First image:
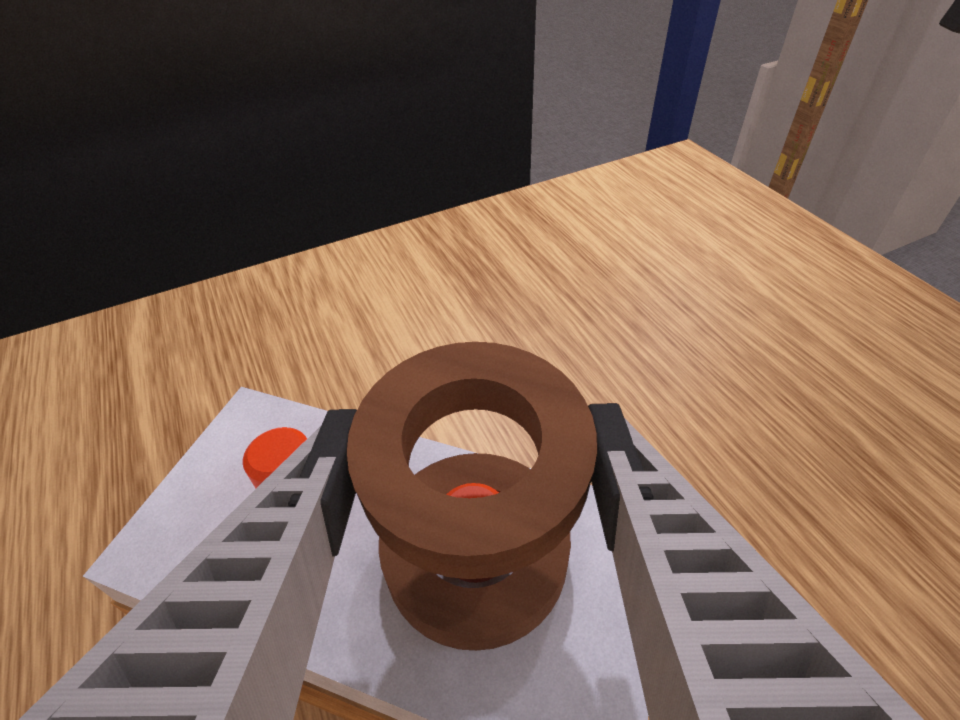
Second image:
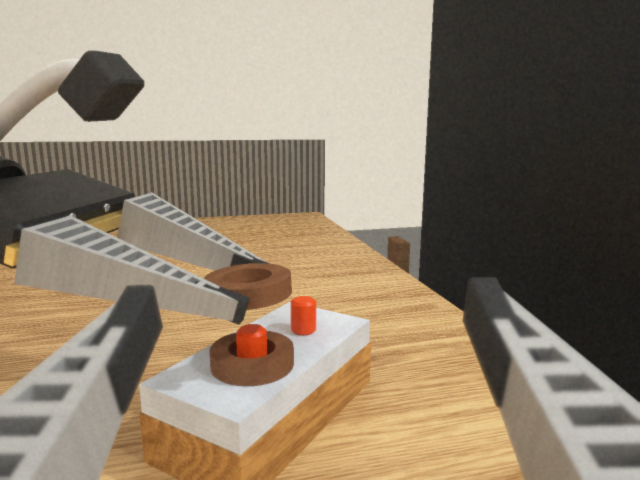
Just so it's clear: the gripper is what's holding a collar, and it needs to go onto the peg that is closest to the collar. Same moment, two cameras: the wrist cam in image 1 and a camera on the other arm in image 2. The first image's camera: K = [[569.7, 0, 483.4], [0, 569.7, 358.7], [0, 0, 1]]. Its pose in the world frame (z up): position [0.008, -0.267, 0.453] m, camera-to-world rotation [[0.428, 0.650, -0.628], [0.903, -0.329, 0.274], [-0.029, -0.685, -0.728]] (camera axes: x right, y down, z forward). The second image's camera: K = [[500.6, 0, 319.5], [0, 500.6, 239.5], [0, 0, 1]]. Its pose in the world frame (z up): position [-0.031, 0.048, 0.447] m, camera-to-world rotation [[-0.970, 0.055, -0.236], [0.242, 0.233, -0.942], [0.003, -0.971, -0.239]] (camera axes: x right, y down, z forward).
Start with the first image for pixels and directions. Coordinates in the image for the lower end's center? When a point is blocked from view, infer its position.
(474, 463)
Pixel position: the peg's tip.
(472, 510)
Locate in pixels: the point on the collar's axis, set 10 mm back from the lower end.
(472, 439)
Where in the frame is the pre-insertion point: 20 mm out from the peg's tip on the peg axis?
(468, 468)
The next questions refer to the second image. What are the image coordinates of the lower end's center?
(249, 294)
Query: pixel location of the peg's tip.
(251, 328)
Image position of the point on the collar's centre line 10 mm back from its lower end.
(247, 278)
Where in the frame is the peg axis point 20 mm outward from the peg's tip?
(250, 298)
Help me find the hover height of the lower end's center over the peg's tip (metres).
0.0227 m
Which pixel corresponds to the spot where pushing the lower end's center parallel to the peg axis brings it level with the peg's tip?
(250, 329)
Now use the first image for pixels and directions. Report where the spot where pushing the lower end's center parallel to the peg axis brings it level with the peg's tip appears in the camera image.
(477, 512)
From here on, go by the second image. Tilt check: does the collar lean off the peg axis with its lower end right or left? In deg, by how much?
Right, 2.8°
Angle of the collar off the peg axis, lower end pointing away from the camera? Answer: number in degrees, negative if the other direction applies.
-0.9
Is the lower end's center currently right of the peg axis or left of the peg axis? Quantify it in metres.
Left, 0.0008 m
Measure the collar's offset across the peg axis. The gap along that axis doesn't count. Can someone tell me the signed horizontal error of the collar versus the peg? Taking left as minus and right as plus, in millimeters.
-0.8 mm
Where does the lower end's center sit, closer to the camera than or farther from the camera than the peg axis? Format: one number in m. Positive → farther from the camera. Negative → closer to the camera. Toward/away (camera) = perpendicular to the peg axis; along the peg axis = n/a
-0.0012
